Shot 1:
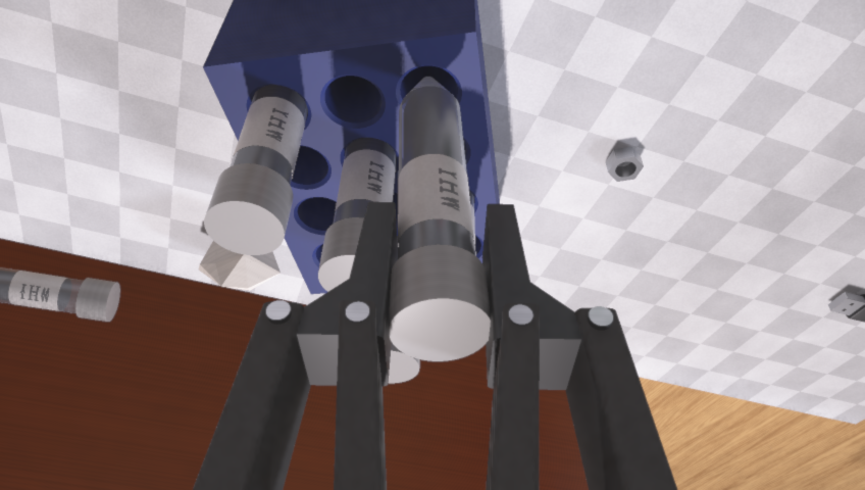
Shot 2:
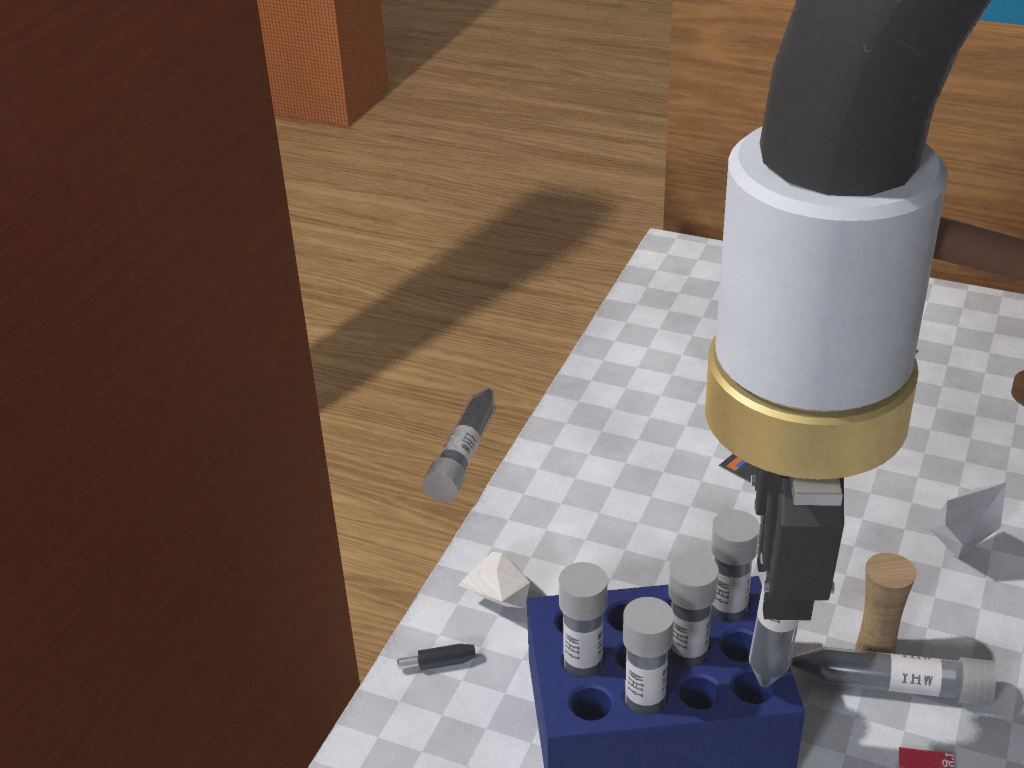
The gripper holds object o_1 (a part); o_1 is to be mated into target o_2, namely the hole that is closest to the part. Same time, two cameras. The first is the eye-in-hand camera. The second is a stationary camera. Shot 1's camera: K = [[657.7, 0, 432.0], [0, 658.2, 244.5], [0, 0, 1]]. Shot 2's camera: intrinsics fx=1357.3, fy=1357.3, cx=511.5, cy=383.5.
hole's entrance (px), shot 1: (428, 93)
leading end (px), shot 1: (428, 82)
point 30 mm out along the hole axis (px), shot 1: (426, 156)
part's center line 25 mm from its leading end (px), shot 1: (430, 131)
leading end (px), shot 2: (764, 683)
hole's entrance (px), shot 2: (753, 685)
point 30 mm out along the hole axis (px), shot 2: (758, 639)
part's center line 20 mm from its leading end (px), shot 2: (770, 655)
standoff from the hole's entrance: 1.3 mm
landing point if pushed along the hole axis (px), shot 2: (764, 685)
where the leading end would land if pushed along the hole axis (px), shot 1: (428, 80)

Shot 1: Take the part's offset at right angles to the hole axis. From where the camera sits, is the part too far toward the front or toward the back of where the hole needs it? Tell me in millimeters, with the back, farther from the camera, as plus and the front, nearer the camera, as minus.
-4.8 mm

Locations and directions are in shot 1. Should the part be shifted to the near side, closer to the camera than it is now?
No

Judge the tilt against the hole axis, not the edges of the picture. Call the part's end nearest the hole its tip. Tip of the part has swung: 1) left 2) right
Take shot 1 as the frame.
1

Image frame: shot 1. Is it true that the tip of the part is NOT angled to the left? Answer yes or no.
no

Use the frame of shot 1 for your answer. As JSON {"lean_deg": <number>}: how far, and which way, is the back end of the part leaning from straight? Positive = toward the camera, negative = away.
{"lean_deg": 2.5}
